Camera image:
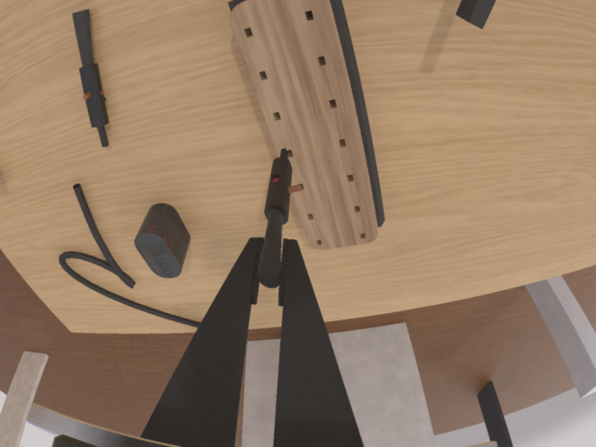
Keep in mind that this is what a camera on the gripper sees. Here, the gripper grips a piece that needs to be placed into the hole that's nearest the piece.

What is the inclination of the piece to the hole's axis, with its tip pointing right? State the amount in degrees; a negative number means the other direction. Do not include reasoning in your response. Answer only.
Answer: -3
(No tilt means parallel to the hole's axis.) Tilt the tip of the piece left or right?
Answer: Right
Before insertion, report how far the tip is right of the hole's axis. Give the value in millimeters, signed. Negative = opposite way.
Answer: -2.7
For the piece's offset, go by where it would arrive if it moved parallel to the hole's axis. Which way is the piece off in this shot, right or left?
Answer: It's off to the left.
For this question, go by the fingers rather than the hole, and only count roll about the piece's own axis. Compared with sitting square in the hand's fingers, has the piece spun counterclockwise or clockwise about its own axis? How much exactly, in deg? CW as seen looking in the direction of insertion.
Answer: Hard to tell from this view: somewhere between 4° counterclockwise and 42° counterclockwise. A closer look or another angle would help.
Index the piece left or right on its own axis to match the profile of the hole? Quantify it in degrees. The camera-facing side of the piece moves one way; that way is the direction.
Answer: Can't tell exactly from this view: somewhere between 28° left and 10° right. A closer look or another angle would help.
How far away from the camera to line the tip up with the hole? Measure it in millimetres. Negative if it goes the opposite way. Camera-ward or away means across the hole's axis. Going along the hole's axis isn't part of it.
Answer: 0.9
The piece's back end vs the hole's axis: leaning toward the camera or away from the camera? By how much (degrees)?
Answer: Away, 1°
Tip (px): (284,151)
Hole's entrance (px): (289,153)
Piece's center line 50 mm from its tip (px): (276,216)
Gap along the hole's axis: 0.2 mm
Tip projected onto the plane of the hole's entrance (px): (284,151)
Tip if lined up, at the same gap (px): (289,153)
